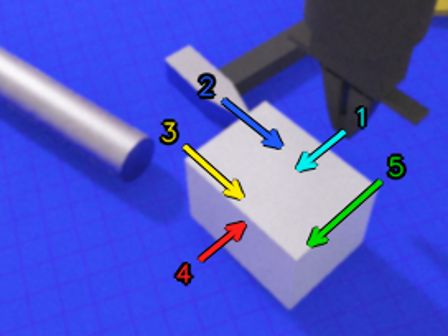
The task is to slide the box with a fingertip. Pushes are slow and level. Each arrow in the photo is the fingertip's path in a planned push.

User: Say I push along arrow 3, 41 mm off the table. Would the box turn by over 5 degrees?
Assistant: Yes.
